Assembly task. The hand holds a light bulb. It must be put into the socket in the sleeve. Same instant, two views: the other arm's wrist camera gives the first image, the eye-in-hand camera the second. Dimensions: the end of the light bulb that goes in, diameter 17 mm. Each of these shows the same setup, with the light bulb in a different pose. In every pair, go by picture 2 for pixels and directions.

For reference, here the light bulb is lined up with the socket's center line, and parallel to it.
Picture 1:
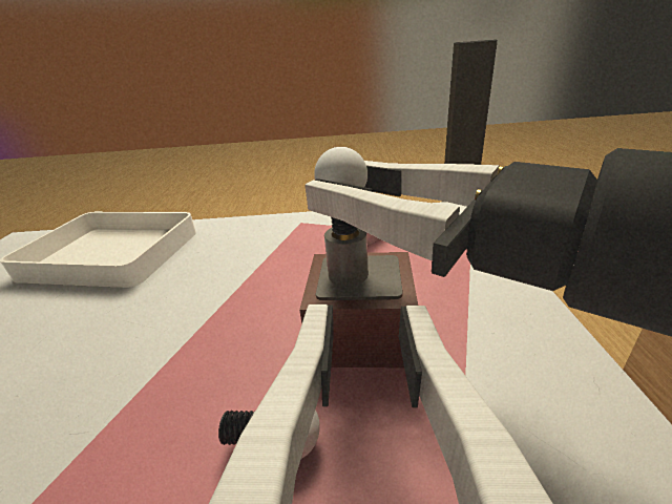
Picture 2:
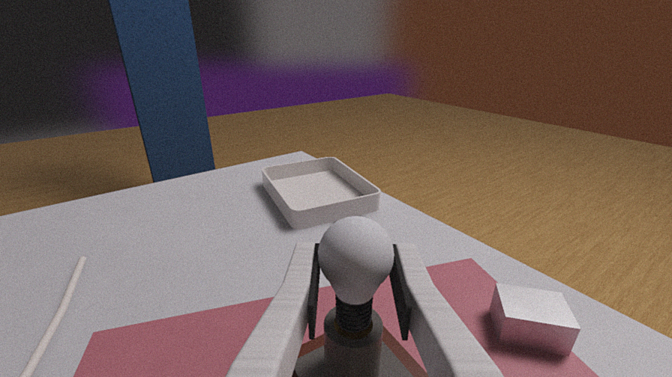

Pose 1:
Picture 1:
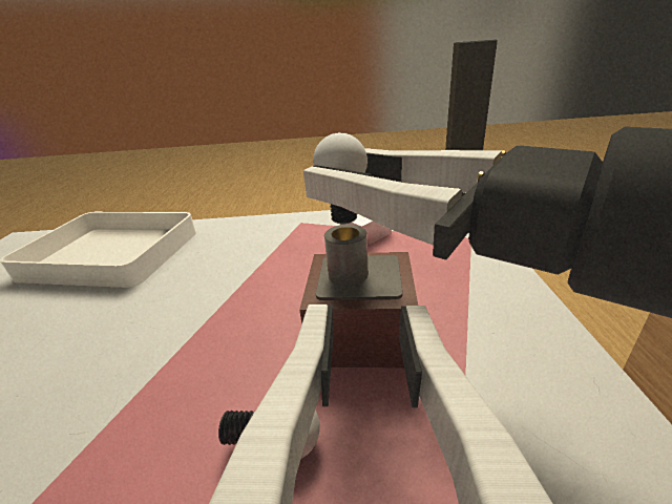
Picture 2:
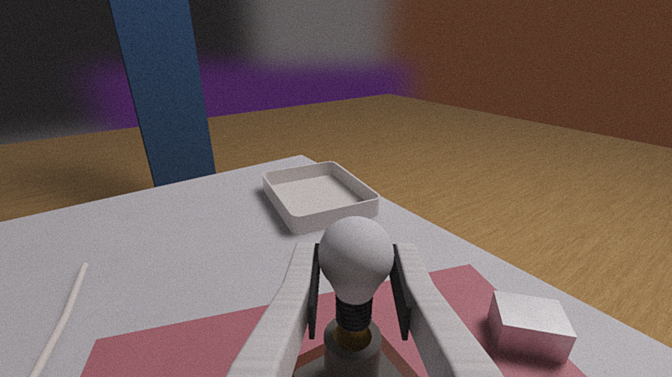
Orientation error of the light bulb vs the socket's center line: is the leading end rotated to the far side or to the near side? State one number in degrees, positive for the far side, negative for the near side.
0
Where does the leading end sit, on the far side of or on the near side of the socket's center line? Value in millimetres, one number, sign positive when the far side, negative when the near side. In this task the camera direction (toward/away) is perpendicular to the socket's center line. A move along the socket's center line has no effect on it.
0.0
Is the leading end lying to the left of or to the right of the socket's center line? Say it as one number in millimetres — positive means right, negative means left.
0.1
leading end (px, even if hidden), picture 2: (353, 318)
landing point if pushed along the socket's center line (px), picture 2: (352, 335)
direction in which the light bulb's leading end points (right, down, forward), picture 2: [0.00, 0.91, 0.42]
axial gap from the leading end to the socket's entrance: 10.5 mm
